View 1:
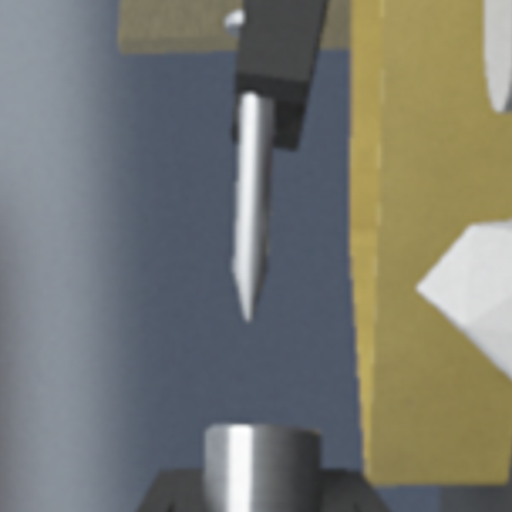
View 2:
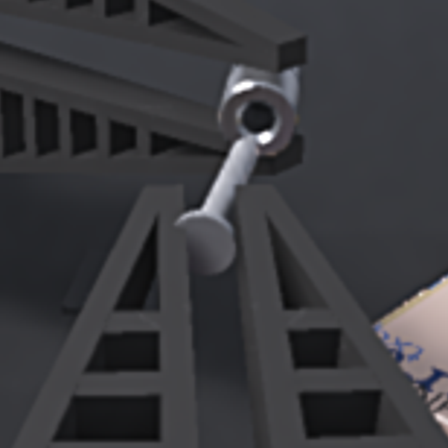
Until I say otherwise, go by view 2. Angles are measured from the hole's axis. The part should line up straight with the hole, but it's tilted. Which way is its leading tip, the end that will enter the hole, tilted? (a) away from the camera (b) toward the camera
b
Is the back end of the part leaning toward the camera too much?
No
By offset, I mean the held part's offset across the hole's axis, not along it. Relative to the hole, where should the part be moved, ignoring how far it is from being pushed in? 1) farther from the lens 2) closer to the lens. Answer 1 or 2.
1
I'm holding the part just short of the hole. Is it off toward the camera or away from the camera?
It's off toward the camera.
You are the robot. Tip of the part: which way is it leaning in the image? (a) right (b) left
a
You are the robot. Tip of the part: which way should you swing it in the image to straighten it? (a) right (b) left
b
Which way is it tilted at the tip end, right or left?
right
